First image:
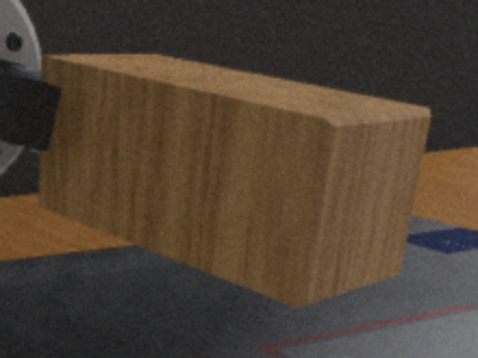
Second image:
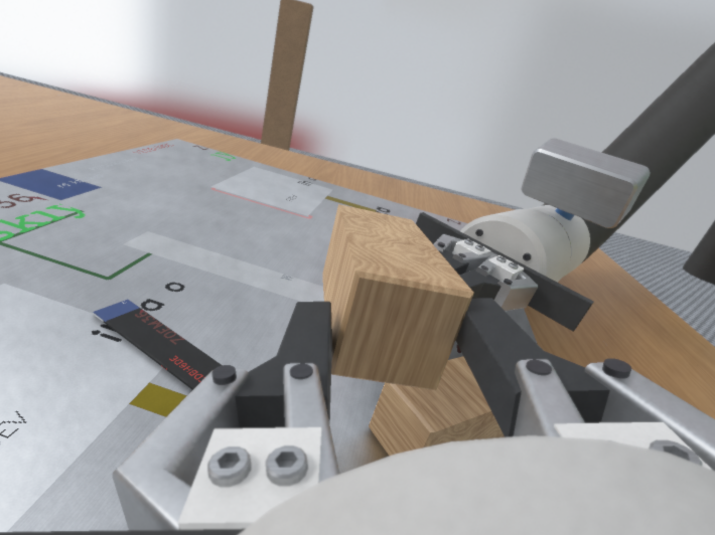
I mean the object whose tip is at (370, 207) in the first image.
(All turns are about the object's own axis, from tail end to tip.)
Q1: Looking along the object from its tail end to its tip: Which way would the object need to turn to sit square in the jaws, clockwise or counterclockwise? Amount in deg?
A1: 14° counterclockwise
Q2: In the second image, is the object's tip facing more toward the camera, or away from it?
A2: Away
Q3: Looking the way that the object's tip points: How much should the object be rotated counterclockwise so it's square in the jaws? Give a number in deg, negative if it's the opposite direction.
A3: +14
